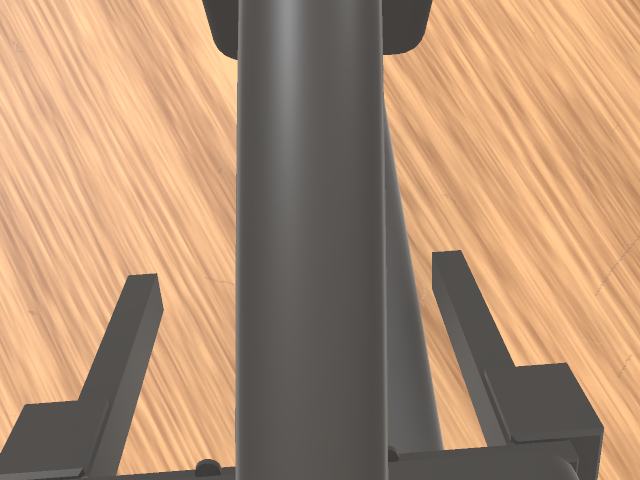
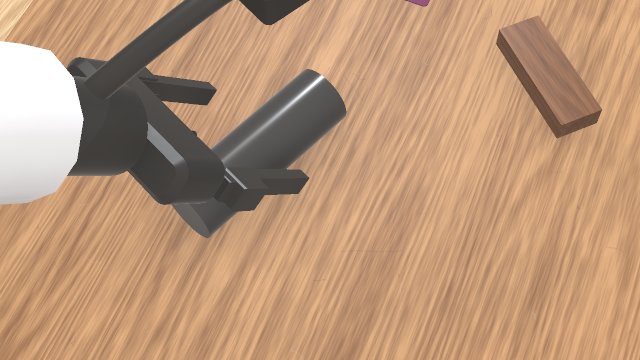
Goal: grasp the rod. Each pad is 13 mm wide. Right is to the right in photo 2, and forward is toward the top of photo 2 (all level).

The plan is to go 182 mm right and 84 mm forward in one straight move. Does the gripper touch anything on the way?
Yes
